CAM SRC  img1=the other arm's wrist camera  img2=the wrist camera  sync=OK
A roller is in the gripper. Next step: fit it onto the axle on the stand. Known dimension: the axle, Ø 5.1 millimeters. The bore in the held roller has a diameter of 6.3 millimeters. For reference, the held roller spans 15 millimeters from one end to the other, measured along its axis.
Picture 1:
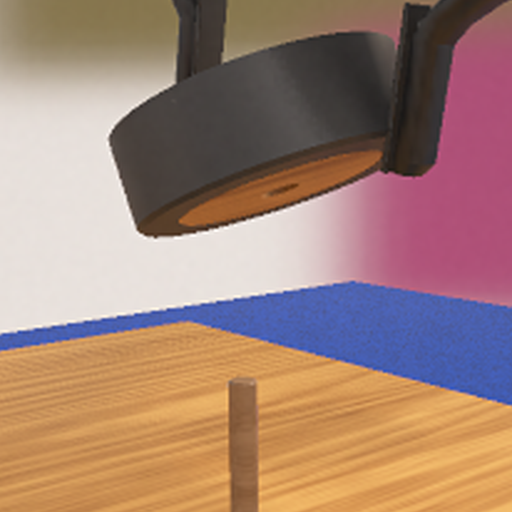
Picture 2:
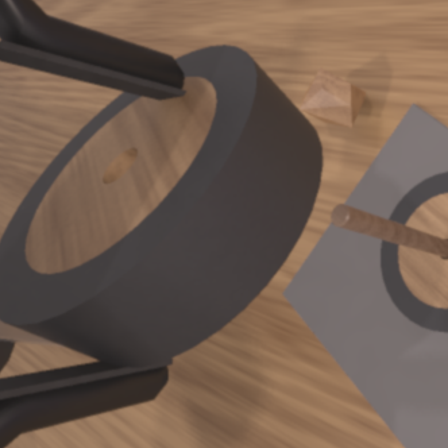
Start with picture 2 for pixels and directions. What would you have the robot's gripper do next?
Swing the roller's back end 20.8 deg toward the bottom of the picture and 5.9 deg toward the viewer, pivoting on its leading end. Shift the roller 8.2 mm toward the top of the picture and 1.7 mm away from the viewer. Then slide it straight on.
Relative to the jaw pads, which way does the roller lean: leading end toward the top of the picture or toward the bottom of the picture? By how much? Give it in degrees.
down, 30.3 deg
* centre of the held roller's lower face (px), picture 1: (280, 190)
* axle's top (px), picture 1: (242, 379)
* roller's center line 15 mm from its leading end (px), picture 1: (251, 101)
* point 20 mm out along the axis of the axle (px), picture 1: (241, 264)
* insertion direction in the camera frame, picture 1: [0.02, 0.98, 0.20]
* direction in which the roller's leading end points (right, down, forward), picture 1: [0.30, 0.95, -0.04]
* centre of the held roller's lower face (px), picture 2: (202, 224)
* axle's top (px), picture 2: (338, 214)
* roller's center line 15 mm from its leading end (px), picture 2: (122, 167)
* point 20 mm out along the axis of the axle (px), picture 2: (268, 192)
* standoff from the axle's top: 32.5 mm
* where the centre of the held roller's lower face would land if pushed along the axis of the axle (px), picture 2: (334, 253)
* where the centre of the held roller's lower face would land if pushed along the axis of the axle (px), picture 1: (281, 387)
